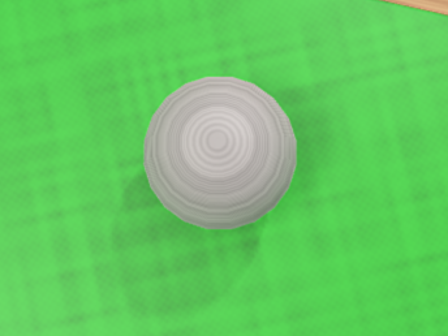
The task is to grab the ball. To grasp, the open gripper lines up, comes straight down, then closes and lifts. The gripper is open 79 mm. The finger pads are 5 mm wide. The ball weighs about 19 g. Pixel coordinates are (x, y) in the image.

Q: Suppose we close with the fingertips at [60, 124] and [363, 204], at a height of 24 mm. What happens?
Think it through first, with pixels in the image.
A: Way in: clear.
The fingers overlap it by 16 mm from their tips.
Width at the pads: 37 mm
Once gripped, the pads press on it about 10° from head-on.
Weight: about 19 g
Center of mass: [220, 153], 4 mm horizontally from the middle of where it's gripped
The pads can hold that.
Answer: It's held firmly, and lifts cleanly.
